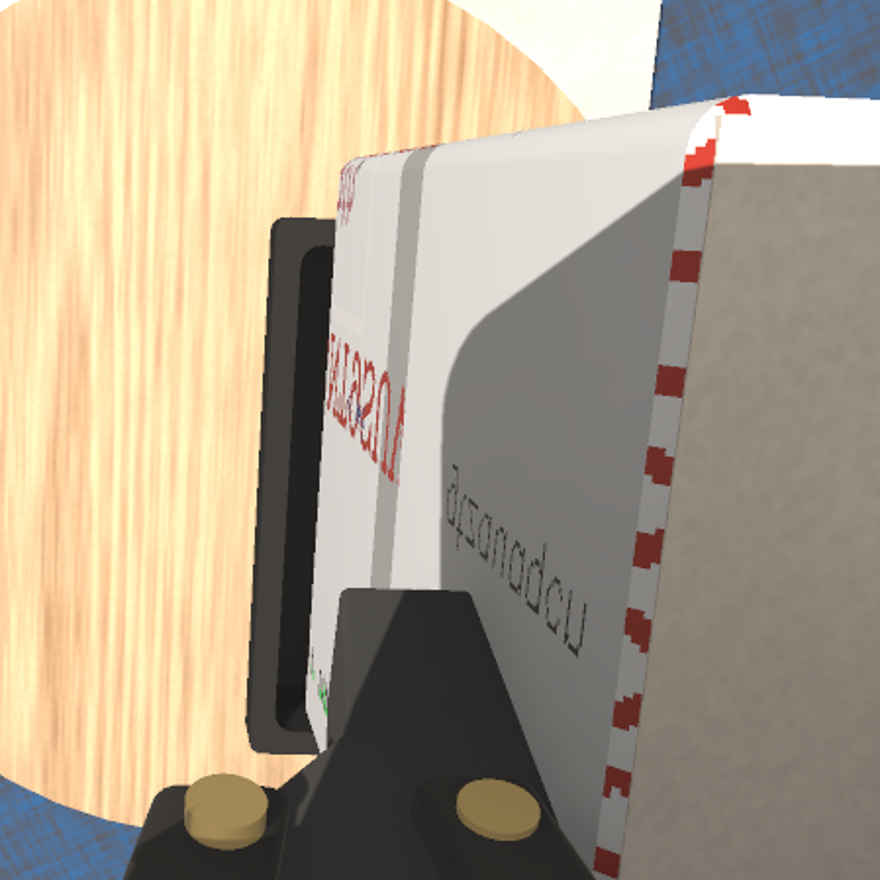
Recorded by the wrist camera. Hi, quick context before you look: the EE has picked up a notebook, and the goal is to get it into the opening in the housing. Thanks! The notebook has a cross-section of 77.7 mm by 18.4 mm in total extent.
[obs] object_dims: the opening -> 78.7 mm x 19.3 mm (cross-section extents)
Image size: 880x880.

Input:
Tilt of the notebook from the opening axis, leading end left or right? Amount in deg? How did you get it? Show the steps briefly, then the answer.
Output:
Leading end at (386, 455)
50 mm back along its center line: (478, 550)
If it were straight, that would be at (475, 536)
The difference has a component of 3.4 px right
At about 9.91 px/mm, that's 3.4 / 9.91 = 0.3 mm
Its rear end leans asin(0.3 / 50) = 0° that way
So: 0 degrees
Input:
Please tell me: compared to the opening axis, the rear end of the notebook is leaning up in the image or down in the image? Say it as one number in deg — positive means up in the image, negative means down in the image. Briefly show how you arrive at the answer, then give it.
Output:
Leading end at (386, 455)
50 mm back along its center line: (478, 550)
If it were straight, that would be at (475, 536)
The difference has a component of 13.6 px down in the image
At about 9.73 px/mm, that's 13.6 / 9.73 = 1.4 mm
Its rear end leans asin(1.4 / 50) = 2° that way, so its leading end points up in the image
So: -2
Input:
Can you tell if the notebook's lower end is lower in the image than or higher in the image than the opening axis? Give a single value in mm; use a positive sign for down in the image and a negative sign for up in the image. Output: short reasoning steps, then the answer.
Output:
Leading end at (386, 455), opening at (347, 500)
Gap along the axis ≈ 27.5 mm
Pushed straight in, it lands at (355, 426)
Its miss has a component of 74.2 px up in the image
Scale that way ≈ 6.25 px/mm
Offset = 74.2 / 6.25 = 11.9 mm
So: -11.9
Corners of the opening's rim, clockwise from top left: (301, 244), (427, 249), (389, 734), (274, 731)
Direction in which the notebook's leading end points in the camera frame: [-0.04, -0.26, 0.96]
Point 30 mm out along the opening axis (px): (380, 543)
